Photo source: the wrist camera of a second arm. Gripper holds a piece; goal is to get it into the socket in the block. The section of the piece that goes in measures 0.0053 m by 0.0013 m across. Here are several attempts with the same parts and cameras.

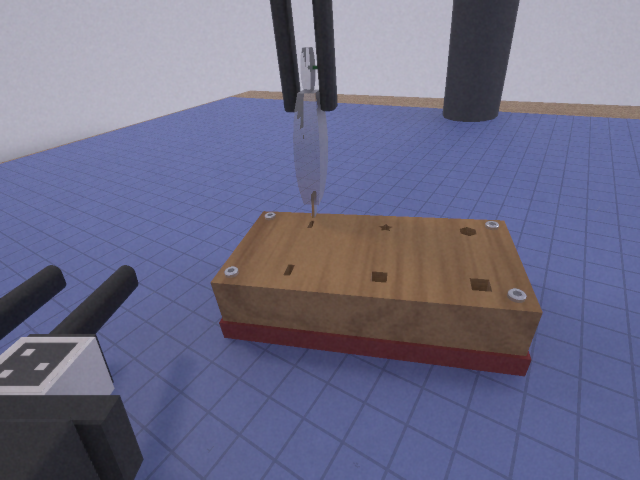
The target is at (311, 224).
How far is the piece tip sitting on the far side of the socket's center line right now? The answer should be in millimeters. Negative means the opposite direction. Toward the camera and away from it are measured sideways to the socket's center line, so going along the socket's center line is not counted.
+7.0
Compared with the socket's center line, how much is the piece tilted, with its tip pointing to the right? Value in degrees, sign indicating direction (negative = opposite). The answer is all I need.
-3
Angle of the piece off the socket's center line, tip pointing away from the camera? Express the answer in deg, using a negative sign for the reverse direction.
-1
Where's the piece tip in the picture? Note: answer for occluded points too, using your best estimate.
(314, 215)
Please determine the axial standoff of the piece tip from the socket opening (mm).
0.3 mm

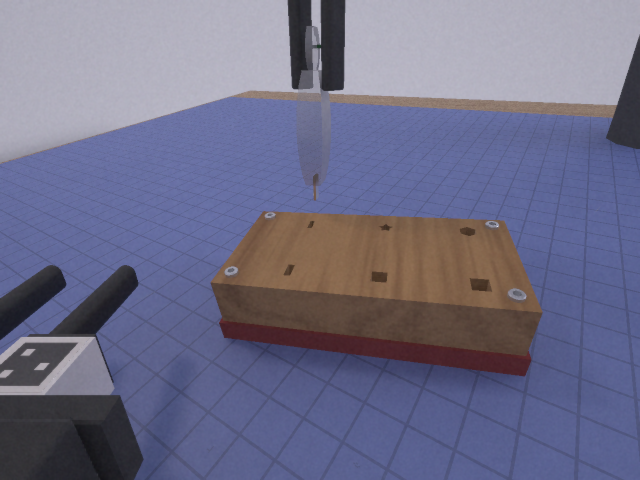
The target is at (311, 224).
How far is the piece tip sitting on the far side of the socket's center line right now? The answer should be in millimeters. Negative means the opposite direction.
+11.1
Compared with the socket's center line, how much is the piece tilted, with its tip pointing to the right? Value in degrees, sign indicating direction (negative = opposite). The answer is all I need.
-4
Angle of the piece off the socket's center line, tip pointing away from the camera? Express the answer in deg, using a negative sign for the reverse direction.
-6
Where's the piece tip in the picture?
(316, 198)
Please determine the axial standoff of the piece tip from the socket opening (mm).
6.3 mm

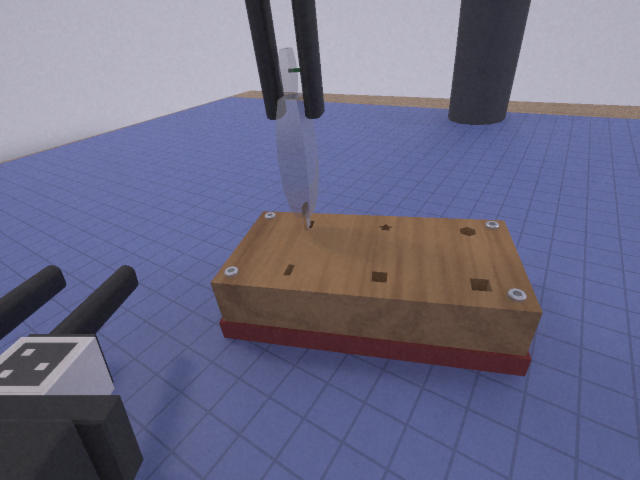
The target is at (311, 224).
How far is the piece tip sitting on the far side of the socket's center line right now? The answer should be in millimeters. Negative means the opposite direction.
-4.2
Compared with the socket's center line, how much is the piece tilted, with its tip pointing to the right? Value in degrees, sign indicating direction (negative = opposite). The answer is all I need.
0
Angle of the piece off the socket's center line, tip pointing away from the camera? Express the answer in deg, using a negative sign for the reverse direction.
0
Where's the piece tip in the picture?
(307, 227)
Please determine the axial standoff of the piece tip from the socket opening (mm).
1.2 mm

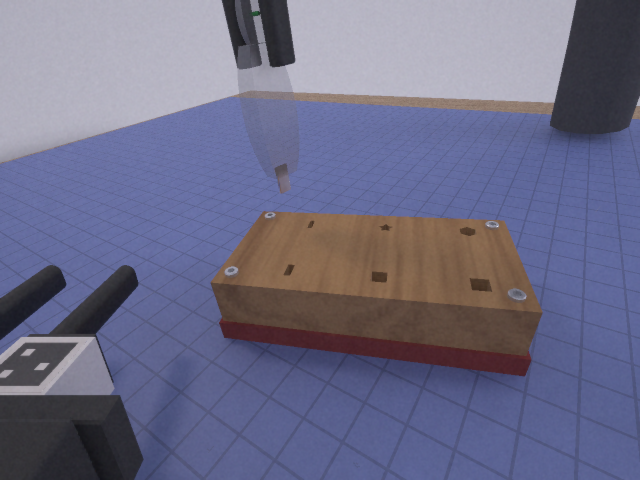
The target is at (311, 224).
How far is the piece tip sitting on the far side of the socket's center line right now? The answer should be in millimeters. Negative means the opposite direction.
-0.8
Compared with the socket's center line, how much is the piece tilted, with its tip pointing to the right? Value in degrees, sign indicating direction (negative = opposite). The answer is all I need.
+2
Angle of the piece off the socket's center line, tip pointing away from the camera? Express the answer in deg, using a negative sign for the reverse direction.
-1
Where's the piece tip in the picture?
(285, 191)
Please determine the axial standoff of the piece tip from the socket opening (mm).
16.8 mm

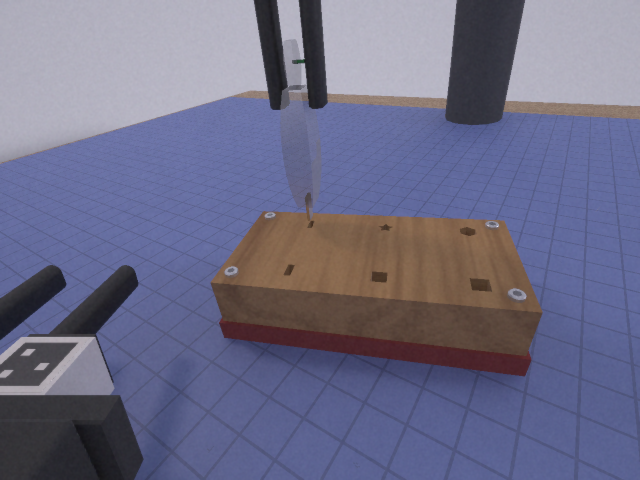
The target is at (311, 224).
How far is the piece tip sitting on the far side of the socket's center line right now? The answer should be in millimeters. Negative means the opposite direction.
0.0
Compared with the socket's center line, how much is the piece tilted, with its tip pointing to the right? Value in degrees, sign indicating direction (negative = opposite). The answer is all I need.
0
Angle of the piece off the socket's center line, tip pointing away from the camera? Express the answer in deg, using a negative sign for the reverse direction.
0
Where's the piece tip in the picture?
(310, 217)
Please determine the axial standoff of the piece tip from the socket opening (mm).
3.1 mm

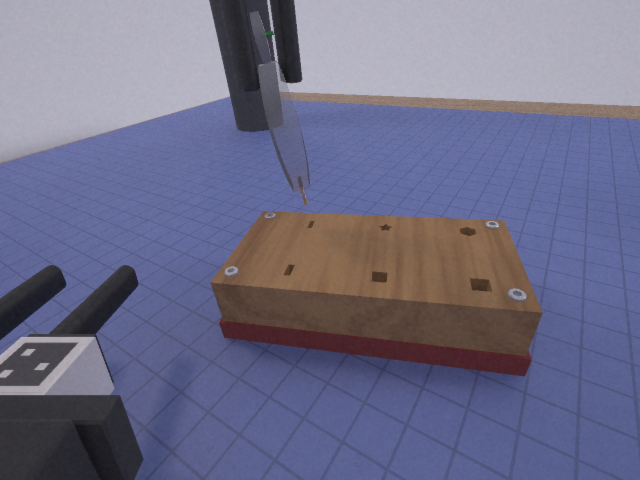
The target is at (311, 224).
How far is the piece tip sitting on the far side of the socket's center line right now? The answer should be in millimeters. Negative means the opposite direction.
-2.7
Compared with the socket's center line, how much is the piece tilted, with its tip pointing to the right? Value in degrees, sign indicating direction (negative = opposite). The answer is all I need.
+8
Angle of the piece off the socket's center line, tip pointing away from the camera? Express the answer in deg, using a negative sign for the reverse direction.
-2
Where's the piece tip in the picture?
(305, 202)
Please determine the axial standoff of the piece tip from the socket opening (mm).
11.7 mm

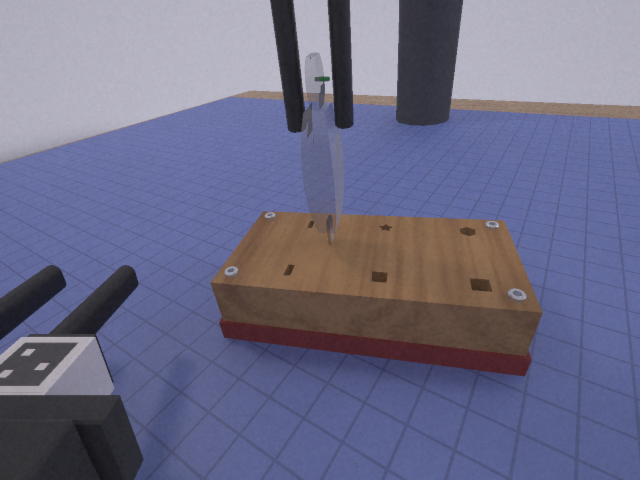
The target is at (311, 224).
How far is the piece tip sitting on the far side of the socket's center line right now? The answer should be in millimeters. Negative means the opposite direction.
-14.8
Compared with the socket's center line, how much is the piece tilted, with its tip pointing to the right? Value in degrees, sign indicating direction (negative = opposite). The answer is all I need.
+1
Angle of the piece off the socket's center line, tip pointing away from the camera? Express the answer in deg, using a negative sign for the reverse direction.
+5
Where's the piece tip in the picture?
(331, 240)
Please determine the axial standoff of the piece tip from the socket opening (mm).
0.4 mm

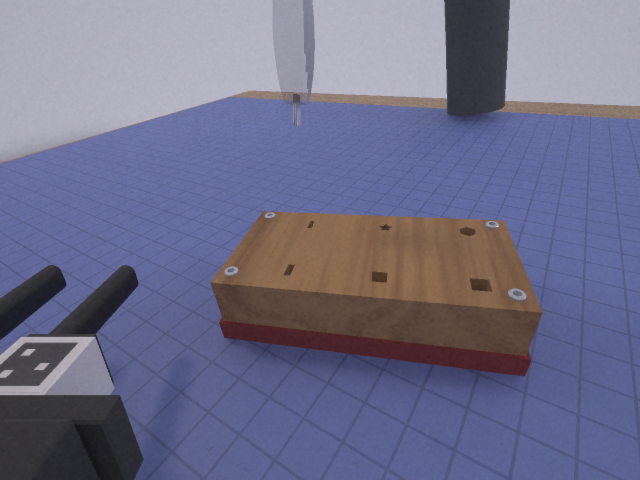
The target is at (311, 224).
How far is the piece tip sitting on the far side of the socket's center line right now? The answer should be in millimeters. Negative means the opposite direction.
+1.6
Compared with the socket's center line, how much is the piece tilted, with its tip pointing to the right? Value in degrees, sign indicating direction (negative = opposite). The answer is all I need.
-5
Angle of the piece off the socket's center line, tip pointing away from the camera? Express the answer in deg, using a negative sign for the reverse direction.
-15
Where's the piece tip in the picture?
(297, 125)
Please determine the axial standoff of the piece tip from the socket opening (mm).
40.5 mm
